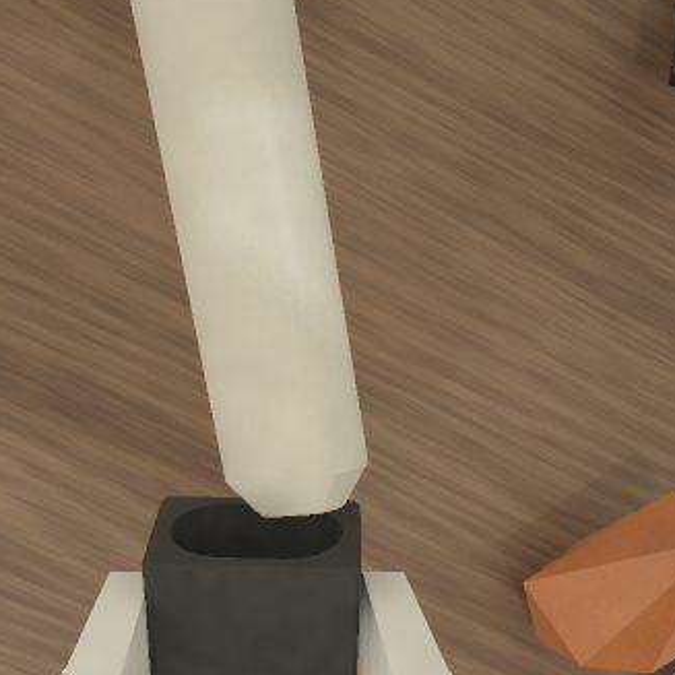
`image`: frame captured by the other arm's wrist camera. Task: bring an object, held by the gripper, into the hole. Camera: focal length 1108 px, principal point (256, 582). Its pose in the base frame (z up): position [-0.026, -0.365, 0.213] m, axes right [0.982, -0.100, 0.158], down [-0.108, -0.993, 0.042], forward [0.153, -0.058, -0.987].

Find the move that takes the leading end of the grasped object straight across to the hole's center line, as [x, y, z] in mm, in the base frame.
[-4.7, 0.6, -1.1]
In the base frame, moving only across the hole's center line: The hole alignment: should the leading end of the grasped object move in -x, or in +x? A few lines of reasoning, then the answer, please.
Move right ≈ -4.8 mm, along [0.98, -0.10, 0.18]
Move away from the camera ≈ 0.3 mm, along [0.20, 0.47, -0.86]
x: -4.8 × 0.98 + 0.3 × 0.2 = -4.6 mm
So: -x
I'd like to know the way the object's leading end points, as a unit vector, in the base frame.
[0.12, -0.97, -0.20]
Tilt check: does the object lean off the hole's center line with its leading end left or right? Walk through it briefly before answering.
Leading end at (302, 508)
30 mm back along its center line: (247, 205)
If it were straight, that would be at (305, 207)
The difference has a component of 57.8 px left
At about 10.89 px/mm, that's 57.8 / 10.89 = 5.3 mm
Its back end leans asin(5.3 / 30) = 10° that way, so its leading end points right
So: right
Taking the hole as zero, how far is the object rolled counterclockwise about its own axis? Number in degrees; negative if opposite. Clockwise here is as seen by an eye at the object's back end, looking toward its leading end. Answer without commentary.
-21
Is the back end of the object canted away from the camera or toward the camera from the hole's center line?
away
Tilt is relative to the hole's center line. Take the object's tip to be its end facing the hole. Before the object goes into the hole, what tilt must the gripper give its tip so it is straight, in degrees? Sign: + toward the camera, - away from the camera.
-15°
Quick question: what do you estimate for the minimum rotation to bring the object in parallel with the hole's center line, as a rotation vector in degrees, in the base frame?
[17, 3, -6]
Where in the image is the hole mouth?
(255, 530)
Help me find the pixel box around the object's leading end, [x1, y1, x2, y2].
[260, 500, 344, 517]
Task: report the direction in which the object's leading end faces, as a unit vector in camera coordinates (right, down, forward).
[0.18, 0.95, 0.27]
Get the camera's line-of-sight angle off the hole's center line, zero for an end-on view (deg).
61
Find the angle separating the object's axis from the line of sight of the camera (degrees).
78
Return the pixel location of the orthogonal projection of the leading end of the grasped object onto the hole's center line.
(255, 507)
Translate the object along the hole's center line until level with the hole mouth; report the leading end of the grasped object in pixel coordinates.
(302, 531)
